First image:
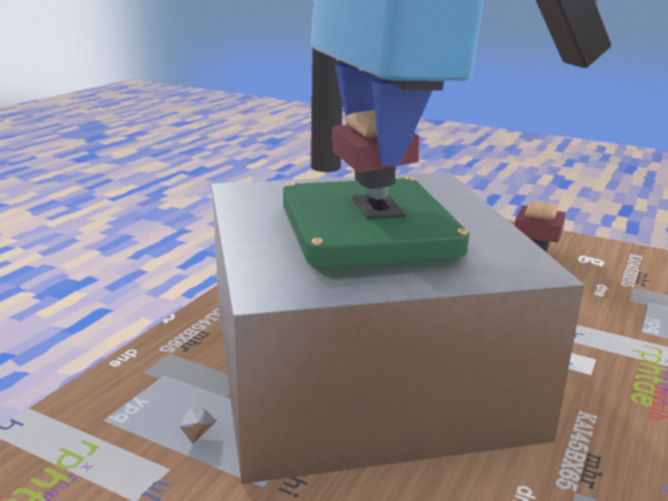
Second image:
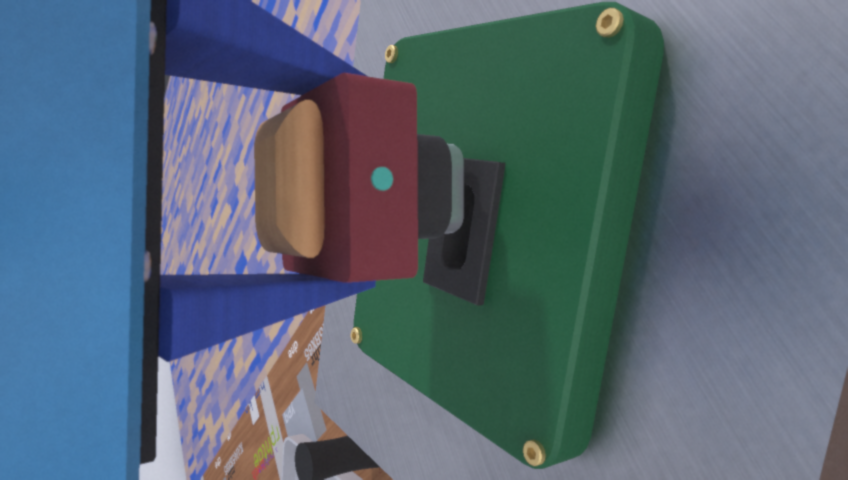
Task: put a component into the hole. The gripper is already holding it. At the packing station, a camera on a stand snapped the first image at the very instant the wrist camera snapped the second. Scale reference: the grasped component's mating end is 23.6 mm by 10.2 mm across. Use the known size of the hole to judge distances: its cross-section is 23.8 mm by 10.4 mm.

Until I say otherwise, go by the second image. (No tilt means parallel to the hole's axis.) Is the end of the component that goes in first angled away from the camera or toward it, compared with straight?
toward

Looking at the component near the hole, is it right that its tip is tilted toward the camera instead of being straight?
Yes

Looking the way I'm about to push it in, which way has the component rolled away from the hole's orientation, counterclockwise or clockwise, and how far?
Counterclockwise, 9.6°.

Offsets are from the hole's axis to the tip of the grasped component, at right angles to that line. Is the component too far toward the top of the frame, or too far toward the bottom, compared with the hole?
Too far toward the top

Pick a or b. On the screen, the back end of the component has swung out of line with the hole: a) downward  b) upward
a

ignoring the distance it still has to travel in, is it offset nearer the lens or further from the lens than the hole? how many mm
nearer the lens, 2 mm
